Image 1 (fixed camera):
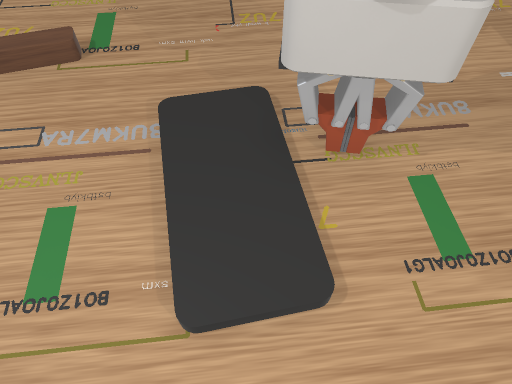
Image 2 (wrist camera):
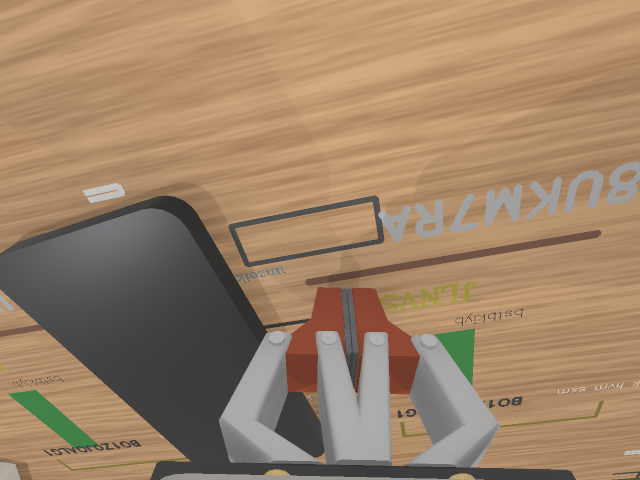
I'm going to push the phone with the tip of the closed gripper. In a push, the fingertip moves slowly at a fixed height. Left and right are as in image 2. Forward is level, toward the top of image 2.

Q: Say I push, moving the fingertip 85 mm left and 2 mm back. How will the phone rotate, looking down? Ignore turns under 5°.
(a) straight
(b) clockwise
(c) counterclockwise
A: c

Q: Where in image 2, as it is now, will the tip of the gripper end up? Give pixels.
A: (125, 308)

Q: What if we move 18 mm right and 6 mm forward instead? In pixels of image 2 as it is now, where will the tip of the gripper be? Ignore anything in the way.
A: (396, 294)

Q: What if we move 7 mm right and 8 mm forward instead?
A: (365, 291)

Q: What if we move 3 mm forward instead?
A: (345, 300)

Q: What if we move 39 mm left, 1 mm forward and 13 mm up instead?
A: (234, 328)
